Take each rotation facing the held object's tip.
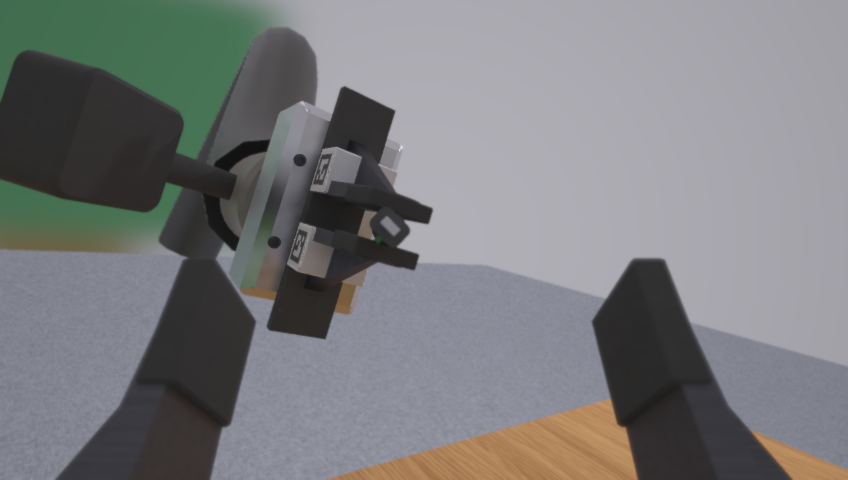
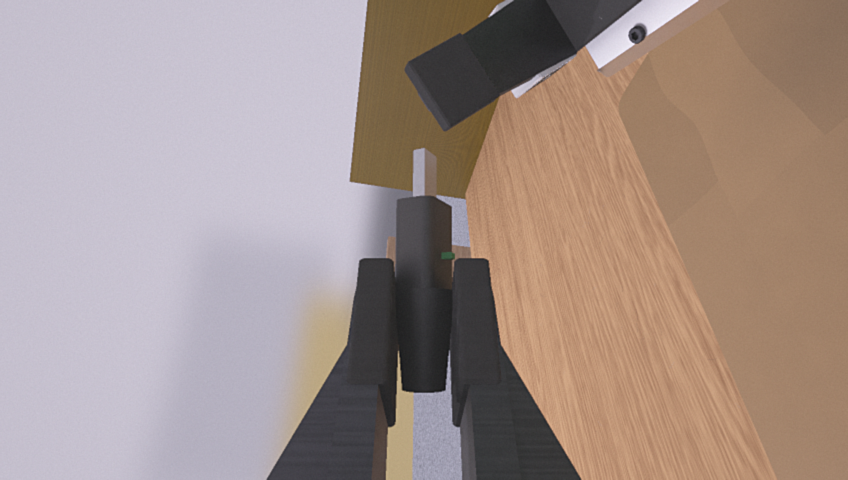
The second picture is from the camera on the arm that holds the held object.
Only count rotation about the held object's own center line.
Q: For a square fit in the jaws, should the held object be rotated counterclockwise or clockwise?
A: counterclockwise

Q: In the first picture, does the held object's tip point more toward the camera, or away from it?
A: toward
